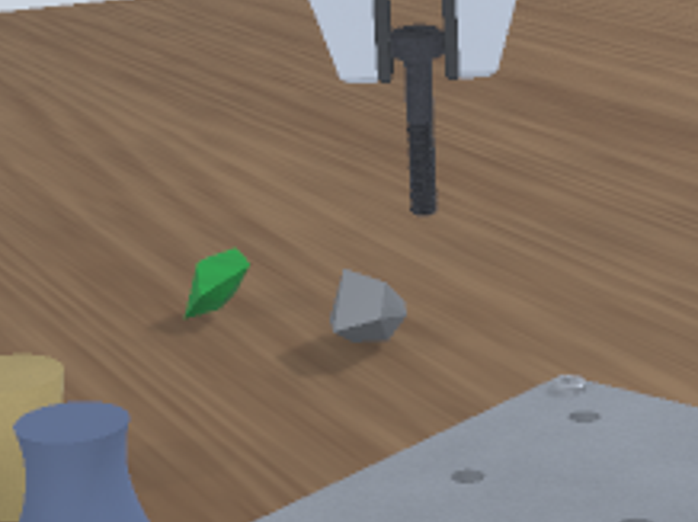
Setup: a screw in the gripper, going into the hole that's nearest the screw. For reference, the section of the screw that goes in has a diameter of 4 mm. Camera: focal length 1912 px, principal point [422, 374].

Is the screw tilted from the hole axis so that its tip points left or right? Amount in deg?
0.6° right

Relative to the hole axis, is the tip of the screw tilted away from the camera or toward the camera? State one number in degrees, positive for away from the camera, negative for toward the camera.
6.4

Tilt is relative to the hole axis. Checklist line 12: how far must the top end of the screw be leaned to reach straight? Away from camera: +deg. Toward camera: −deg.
6.4°
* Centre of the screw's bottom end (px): [424, 211]
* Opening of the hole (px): [467, 476]
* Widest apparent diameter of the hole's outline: 35 px
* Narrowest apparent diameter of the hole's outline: 13 px
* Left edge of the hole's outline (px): [450, 476]
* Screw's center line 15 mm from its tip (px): [419, 112]
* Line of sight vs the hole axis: 67.0°
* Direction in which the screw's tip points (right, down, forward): [0.04, 0.90, 0.44]
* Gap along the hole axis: 41.2 mm
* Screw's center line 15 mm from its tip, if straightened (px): [421, 109]
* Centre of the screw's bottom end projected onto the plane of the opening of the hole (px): [431, 473]
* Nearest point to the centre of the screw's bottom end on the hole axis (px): [461, 213]
